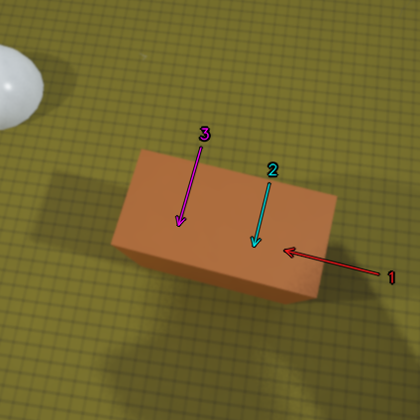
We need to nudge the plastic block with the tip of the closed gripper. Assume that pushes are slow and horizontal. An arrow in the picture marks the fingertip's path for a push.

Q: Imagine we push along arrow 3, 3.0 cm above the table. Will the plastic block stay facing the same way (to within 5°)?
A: No.

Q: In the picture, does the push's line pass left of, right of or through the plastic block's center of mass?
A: Left of it

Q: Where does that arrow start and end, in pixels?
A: From [201, 147] to [178, 225]
